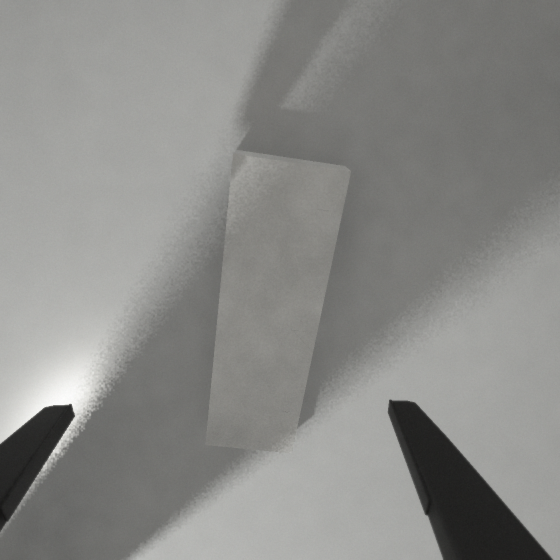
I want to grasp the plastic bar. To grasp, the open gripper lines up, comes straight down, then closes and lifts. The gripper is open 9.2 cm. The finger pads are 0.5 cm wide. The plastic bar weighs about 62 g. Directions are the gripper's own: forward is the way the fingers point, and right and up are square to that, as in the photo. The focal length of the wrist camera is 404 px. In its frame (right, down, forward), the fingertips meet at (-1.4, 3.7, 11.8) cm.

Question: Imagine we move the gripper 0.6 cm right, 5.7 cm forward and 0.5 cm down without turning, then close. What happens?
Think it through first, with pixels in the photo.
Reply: Open fingertips: (149, 326) and (365, 323)
Their height above the table: 0.6 cm
Way in: clear.
The fingers overlap it by 0.7 cm from their tips.
Width at the pads: 4.2 cm
Once gripped, the pads press on it about 10° from head-on.
Weight: about 62 g
Center of mass: (267, 321), 0.2 cm horizontally from the middle of where it's gripped
The pads can hold that.
Answer: It's held firmly, and lifts cleanly.

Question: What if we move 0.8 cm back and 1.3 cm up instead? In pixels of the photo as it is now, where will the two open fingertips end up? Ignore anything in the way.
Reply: (51, 391) and (402, 387)

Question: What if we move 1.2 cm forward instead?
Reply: (91, 383) and (378, 380)

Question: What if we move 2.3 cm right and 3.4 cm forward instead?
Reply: (178, 344) and (426, 342)

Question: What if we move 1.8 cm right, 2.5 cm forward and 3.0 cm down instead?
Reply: (168, 426) and (410, 423)
